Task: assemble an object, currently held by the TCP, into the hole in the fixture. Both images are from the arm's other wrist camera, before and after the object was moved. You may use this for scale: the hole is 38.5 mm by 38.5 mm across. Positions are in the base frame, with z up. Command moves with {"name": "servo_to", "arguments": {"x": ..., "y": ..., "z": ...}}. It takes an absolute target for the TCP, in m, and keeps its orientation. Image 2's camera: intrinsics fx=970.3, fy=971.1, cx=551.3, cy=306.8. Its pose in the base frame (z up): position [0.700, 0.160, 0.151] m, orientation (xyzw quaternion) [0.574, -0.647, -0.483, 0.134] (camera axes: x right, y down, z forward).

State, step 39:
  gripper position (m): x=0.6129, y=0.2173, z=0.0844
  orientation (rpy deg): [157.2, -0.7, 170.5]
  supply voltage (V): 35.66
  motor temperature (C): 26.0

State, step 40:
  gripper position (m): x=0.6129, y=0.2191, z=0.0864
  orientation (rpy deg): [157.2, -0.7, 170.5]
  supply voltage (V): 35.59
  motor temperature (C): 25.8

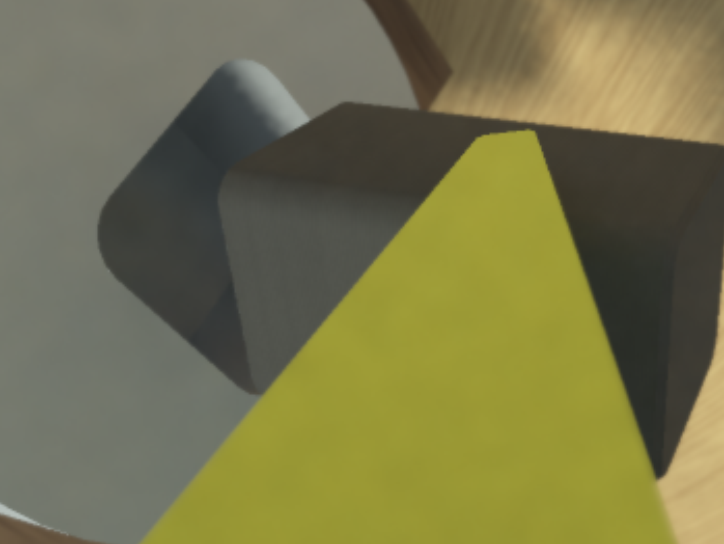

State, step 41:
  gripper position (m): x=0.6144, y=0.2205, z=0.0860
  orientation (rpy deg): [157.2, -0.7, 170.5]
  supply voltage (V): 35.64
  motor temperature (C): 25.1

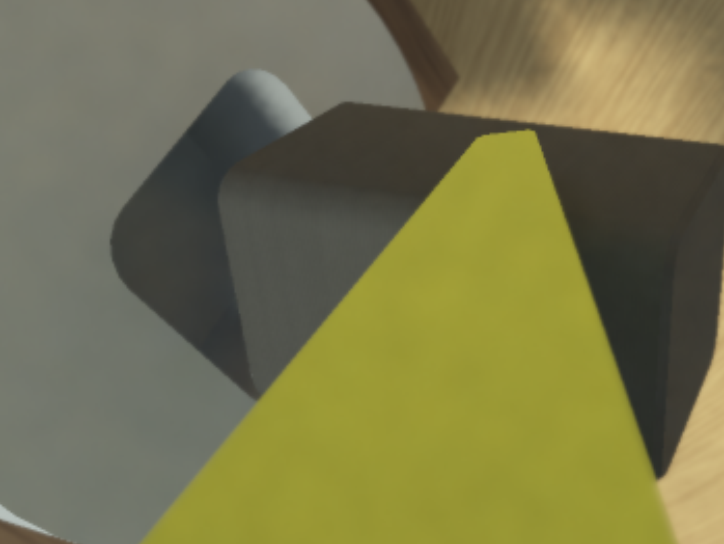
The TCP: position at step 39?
x=0.6129, y=0.2173, z=0.0844
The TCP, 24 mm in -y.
{"name": "servo_to", "arguments": {"x": 0.6144, "y": 0.1965, "z": 0.0860}}
